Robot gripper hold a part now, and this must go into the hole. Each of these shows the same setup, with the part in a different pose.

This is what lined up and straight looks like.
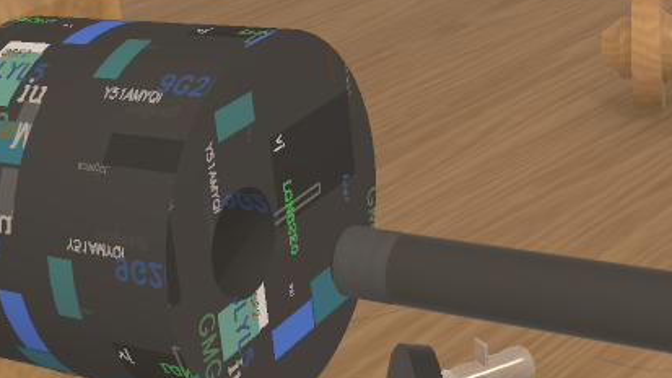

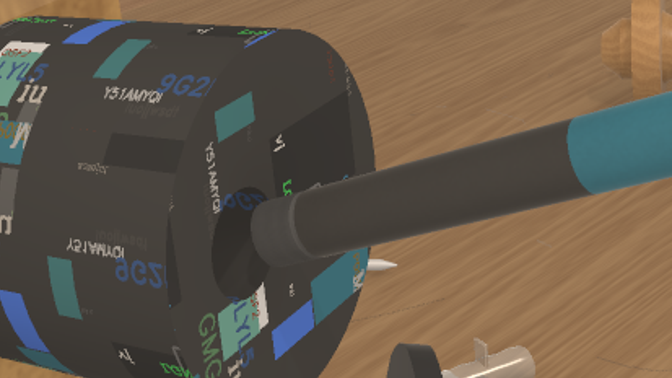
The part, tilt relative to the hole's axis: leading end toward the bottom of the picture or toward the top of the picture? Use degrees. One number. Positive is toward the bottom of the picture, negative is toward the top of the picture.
18

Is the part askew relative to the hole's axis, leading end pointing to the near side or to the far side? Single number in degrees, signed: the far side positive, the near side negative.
9
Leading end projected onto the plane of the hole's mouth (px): (259, 234)
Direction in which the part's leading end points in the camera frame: [-0.73, 0.25, 0.64]
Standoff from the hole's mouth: 1.7 mm

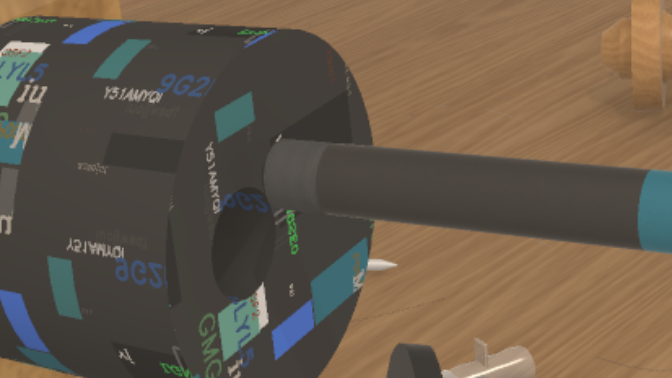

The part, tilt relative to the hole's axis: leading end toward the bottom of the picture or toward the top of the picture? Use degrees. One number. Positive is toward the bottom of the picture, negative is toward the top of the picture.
1

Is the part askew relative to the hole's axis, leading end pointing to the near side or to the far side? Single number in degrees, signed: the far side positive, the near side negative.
-3
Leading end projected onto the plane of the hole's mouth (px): (238, 168)
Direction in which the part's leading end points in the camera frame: [-0.84, -0.06, 0.54]
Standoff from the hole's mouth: 7.1 mm

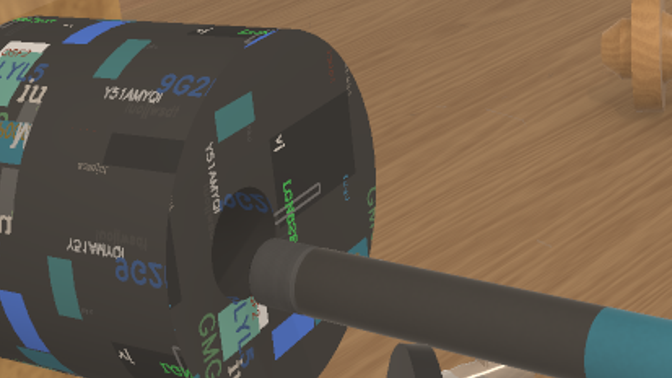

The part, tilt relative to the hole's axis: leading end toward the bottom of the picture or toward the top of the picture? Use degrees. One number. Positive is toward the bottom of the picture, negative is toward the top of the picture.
-2

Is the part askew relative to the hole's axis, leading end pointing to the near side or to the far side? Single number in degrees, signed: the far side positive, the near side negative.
5
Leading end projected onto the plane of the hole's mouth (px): (247, 267)
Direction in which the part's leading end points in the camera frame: [-0.76, -0.10, 0.65]
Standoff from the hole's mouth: 3.5 mm

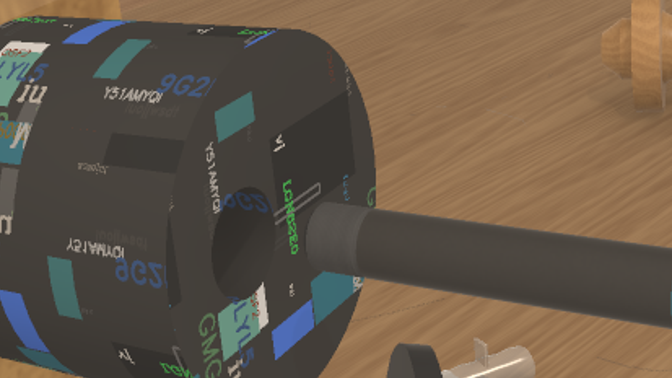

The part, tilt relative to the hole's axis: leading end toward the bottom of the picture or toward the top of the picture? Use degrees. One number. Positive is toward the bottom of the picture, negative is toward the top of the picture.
0

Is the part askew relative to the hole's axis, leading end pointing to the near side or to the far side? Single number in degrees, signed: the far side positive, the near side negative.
0
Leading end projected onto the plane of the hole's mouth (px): (261, 226)
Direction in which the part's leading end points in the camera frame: [-0.81, -0.08, 0.58]
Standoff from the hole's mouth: 10.9 mm

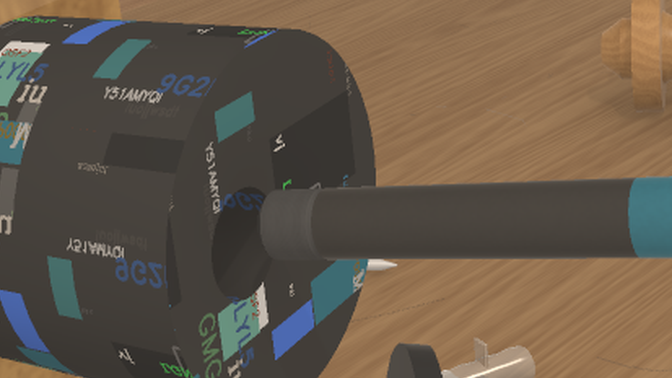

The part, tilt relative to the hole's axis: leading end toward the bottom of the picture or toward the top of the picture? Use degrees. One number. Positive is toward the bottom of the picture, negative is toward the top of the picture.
8

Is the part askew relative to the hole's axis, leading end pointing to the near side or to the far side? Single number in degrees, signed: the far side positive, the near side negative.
-1
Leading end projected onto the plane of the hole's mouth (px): (241, 220)
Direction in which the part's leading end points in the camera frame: [-0.84, 0.06, 0.54]
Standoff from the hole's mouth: 5.9 mm

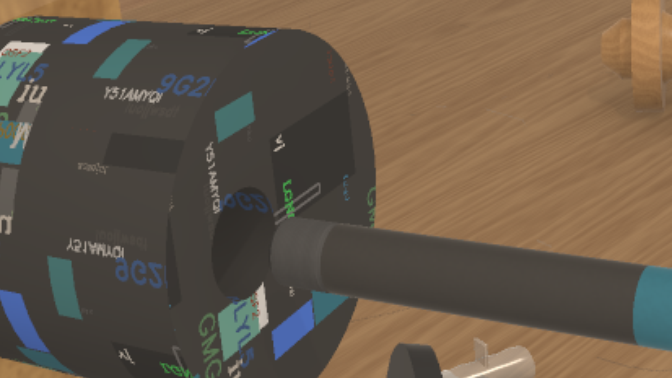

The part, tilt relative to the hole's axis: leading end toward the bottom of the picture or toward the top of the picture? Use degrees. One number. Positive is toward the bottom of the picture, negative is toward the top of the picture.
0

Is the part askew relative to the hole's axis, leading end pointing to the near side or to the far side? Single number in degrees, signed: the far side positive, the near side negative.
0
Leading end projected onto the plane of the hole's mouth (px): (246, 244)
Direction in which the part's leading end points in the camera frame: [-0.82, -0.07, 0.57]
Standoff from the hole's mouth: 7.2 mm

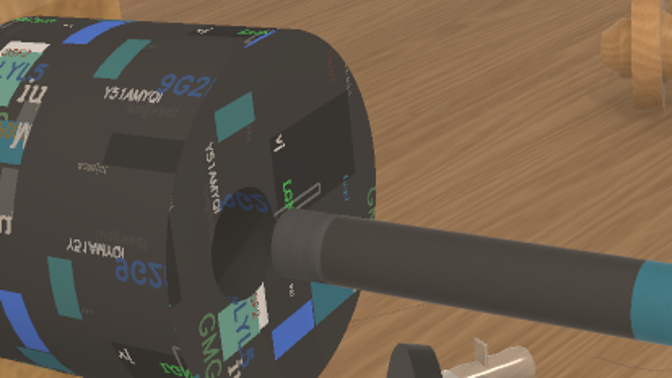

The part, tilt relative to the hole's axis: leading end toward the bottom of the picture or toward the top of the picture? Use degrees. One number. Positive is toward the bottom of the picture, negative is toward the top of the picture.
0

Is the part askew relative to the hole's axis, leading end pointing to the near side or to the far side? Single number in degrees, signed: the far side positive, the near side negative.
0
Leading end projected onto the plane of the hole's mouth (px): (249, 236)
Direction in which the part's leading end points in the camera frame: [-0.81, -0.08, 0.58]
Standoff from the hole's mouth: 6.7 mm
